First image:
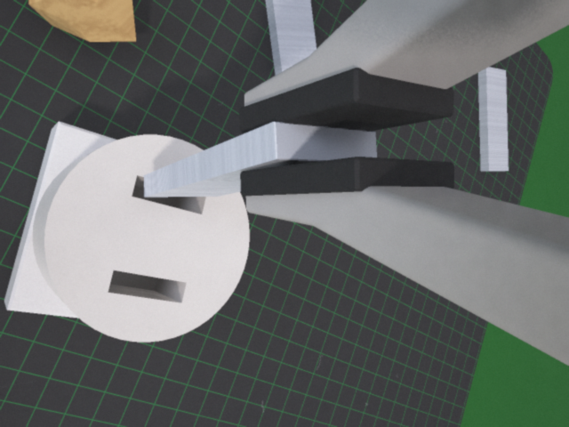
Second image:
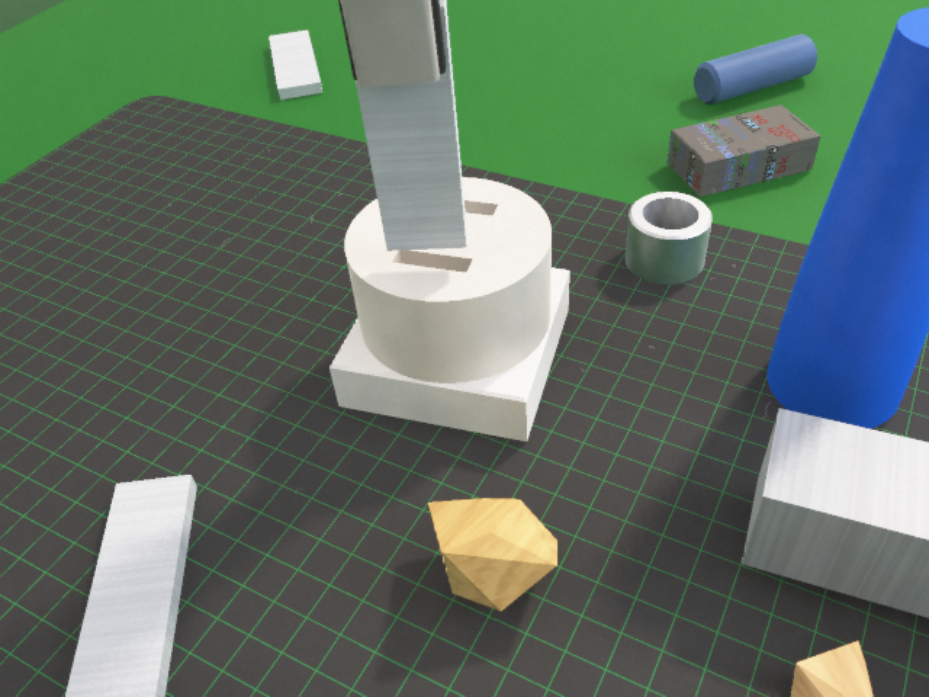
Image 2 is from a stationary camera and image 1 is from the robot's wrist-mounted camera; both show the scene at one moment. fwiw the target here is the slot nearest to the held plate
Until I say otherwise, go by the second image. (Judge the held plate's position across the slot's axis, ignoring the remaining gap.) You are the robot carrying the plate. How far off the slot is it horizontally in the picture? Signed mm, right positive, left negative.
-1 mm
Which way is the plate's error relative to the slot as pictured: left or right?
Left
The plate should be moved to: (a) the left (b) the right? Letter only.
b
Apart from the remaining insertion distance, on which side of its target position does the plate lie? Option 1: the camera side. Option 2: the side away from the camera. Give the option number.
1
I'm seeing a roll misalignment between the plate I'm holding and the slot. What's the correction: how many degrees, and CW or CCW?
15° CW
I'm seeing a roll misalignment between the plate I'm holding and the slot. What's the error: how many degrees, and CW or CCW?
15° CCW
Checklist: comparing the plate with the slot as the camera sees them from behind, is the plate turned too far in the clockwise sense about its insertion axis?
No
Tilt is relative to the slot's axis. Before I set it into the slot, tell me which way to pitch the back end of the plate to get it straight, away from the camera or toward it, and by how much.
Away from the camera by 3°
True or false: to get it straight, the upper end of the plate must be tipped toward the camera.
False
